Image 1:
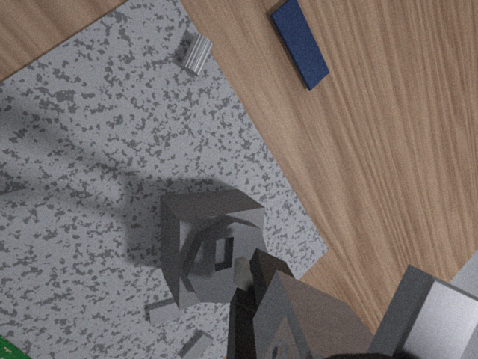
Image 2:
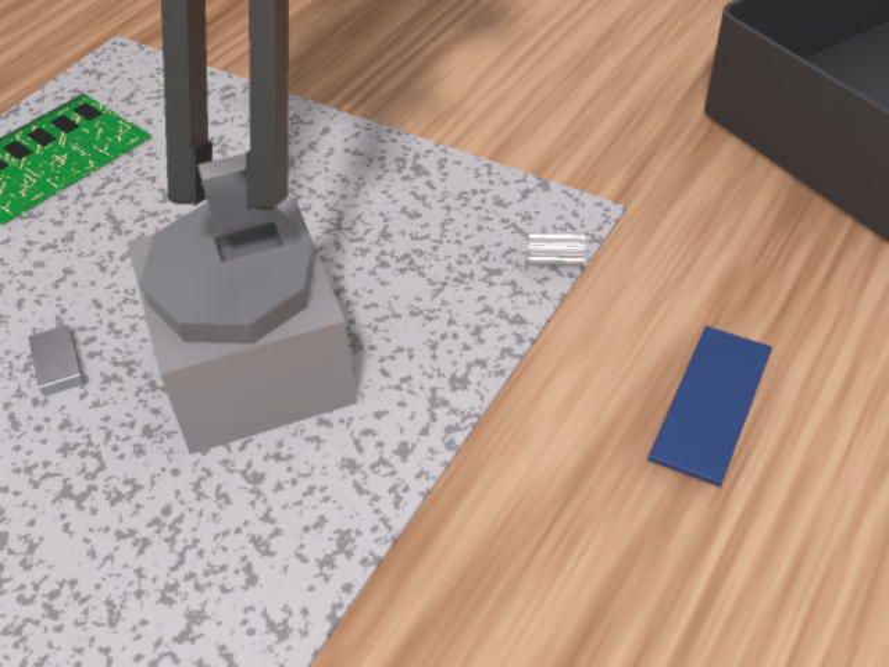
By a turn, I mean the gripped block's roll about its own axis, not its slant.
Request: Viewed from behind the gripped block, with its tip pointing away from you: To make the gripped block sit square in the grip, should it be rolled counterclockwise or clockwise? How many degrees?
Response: 25.5° clockwise

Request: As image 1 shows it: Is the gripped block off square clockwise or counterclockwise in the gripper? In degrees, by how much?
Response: 25.5° counterclockwise

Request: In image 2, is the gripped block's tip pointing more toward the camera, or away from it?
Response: away

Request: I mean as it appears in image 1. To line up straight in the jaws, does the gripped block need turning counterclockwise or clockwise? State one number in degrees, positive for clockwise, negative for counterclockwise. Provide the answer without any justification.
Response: 25.5
